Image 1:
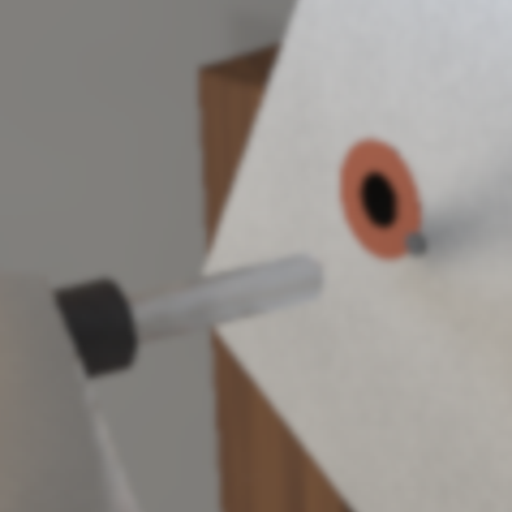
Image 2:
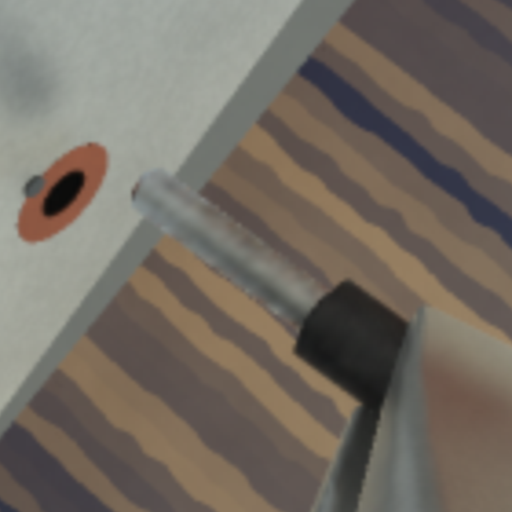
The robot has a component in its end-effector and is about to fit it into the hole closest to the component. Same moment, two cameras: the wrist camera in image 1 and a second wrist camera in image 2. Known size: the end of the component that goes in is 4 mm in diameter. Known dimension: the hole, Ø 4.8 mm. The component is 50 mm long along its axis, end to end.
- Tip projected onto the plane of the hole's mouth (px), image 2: (89, 140)
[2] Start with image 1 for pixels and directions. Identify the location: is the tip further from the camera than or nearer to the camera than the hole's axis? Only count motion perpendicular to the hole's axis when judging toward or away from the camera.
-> Further
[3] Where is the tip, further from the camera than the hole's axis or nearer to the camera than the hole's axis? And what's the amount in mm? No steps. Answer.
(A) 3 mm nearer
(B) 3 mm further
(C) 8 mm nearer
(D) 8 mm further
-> B
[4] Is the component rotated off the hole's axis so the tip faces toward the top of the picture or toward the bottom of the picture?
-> Down
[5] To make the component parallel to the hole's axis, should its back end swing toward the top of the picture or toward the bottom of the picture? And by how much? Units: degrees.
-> 2.6° down
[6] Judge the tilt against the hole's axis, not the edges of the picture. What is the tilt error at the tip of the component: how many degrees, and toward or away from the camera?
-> 5.0° toward the camera
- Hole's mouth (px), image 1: (379, 199)
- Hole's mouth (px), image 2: (63, 193)
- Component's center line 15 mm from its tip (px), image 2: (292, 294)
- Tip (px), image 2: (142, 184)
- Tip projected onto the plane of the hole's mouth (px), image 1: (371, 258)
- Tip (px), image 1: (314, 275)
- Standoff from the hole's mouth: 6 mm
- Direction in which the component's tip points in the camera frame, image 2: [-0.80, -0.59, 0.11]
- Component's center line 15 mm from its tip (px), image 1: (149, 315)
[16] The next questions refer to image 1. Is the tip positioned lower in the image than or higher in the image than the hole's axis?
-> Lower
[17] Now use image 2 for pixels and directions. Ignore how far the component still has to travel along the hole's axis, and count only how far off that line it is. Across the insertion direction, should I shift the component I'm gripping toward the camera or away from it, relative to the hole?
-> I should shift it away from the camera.
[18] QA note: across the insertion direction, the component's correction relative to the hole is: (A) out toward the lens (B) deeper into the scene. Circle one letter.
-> B
